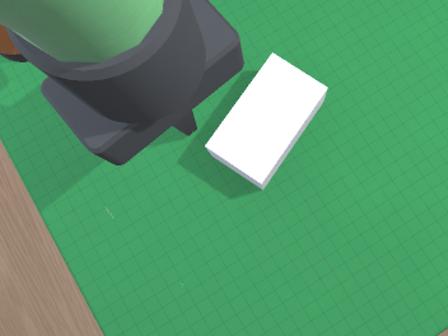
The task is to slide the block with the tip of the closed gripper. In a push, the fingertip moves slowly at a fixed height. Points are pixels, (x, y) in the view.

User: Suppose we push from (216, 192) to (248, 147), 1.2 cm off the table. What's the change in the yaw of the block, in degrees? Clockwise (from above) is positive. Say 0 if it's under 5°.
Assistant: 0
